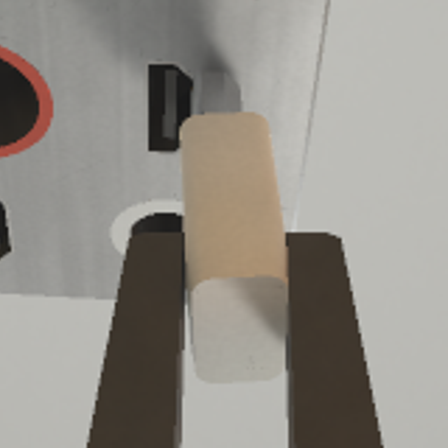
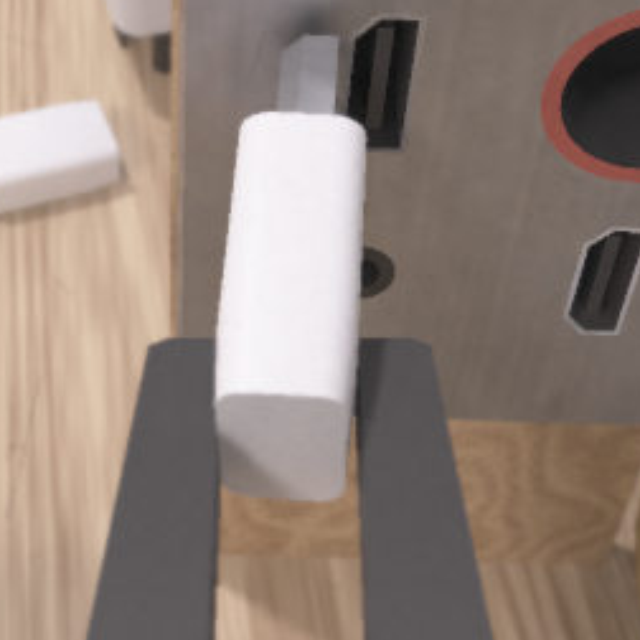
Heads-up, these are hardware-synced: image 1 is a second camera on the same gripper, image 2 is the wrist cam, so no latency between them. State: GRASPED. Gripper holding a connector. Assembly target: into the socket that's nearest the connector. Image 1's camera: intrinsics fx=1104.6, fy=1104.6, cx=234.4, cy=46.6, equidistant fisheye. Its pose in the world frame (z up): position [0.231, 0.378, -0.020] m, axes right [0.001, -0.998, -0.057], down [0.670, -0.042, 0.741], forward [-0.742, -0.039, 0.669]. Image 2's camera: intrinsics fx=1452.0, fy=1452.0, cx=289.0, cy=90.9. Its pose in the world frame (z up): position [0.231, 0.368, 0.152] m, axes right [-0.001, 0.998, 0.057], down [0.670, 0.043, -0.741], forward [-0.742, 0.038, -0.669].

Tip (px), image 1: (220, 118)

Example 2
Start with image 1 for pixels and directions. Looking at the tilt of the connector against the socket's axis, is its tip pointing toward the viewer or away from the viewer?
Away

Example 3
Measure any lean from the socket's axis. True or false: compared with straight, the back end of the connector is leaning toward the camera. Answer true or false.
true

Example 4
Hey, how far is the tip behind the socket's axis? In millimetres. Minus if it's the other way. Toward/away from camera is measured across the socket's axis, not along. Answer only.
0.1

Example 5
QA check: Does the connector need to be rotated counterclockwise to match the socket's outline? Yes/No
No

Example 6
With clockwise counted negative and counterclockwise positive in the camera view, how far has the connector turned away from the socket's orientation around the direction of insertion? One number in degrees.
+3°
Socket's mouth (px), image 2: (379, 85)
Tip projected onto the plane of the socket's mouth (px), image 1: (220, 112)
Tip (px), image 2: (309, 90)
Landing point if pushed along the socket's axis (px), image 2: (309, 82)
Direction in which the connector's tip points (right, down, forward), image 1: [-0.07, -0.57, 0.82]
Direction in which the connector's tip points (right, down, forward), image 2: [0.07, -0.76, 0.65]
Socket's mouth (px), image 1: (170, 110)
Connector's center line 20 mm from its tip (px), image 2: (294, 295)
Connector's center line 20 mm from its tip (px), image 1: (231, 240)
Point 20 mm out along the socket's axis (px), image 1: (162, 246)
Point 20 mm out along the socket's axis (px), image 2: (392, 267)

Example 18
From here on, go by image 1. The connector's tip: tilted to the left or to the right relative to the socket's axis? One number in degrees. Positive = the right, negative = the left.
-3
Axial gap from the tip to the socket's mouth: 1.0 mm
